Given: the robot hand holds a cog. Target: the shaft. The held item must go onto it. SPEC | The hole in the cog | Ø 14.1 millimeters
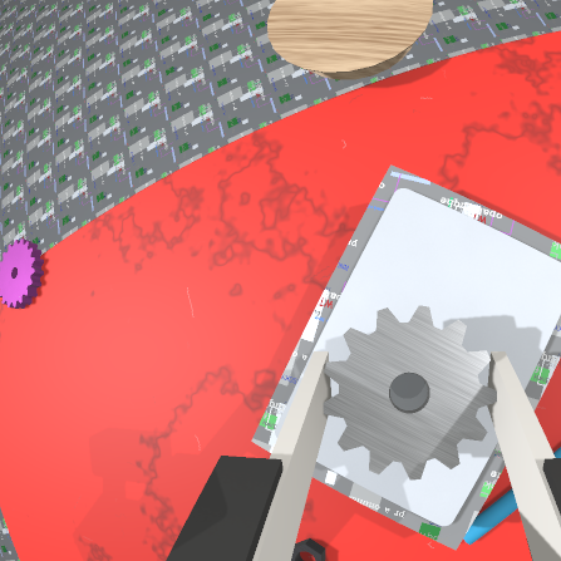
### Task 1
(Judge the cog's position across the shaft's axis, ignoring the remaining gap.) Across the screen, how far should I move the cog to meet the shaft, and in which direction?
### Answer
1 mm to the left

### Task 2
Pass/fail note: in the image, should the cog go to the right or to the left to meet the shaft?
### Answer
To the left

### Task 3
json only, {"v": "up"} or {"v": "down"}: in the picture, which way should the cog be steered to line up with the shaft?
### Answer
{"v": "up"}

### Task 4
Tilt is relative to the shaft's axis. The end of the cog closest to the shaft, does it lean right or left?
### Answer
It leans left.
